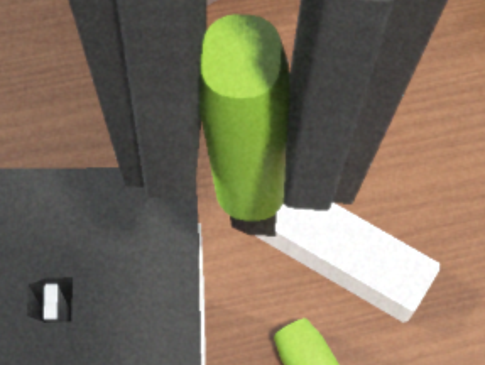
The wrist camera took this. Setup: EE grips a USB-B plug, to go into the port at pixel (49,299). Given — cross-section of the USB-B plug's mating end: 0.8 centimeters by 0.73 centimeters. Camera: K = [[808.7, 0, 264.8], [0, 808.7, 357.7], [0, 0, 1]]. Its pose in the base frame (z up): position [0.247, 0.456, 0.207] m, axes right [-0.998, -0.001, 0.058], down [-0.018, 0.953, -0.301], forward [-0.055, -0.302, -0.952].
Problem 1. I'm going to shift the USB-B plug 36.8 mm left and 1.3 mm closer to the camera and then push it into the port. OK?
Not yet. Swing the USB-B plug's top 6° right and 5° farther from the camera, pivoting on its tip. Twist it 6° counterclockwise, as seen from its top. Then make that move, and guide it straight in.
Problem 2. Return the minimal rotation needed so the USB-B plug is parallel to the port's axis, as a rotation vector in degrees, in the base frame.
[6, -4, 0]
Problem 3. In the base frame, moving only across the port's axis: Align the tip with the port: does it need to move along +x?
Yes
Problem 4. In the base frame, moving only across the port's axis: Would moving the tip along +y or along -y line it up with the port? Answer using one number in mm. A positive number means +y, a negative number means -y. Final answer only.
9.1
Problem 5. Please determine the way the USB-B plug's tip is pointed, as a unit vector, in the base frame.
[-0.08, -0.11, -0.99]
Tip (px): (254, 212)
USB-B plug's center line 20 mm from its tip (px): (250, 159)
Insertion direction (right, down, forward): [-0.06, 0.30, 0.95]
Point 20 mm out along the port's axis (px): (24, 251)
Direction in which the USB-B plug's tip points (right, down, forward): [0.02, 0.19, 0.98]
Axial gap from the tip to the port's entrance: 17.5 mm
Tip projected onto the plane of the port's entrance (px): (250, 257)
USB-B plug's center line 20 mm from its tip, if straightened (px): (261, 144)
